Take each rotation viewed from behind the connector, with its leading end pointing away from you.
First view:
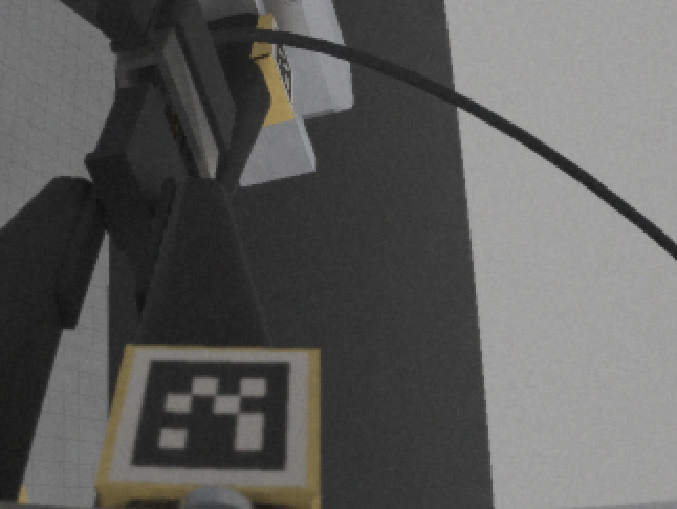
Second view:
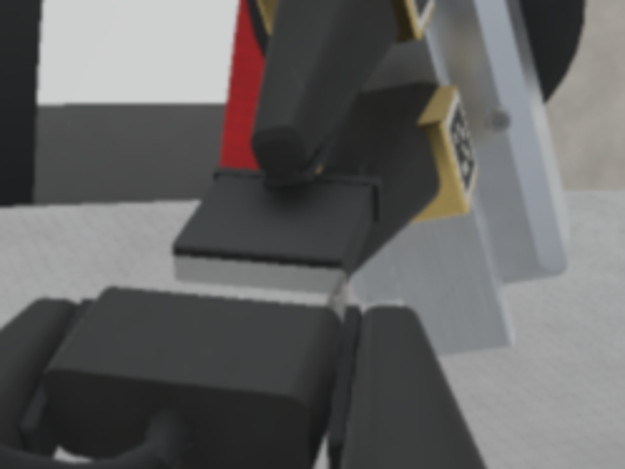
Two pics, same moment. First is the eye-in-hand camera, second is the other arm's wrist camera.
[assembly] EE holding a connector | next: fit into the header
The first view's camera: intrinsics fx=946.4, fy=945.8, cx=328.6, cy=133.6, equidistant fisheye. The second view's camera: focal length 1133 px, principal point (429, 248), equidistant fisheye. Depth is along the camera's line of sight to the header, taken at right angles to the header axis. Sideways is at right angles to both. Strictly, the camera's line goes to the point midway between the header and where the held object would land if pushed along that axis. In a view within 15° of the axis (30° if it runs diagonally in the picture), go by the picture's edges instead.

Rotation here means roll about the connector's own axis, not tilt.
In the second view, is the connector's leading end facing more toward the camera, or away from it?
toward
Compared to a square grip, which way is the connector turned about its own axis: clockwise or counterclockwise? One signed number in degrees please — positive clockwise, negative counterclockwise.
-15
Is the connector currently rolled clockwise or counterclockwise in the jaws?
counterclockwise
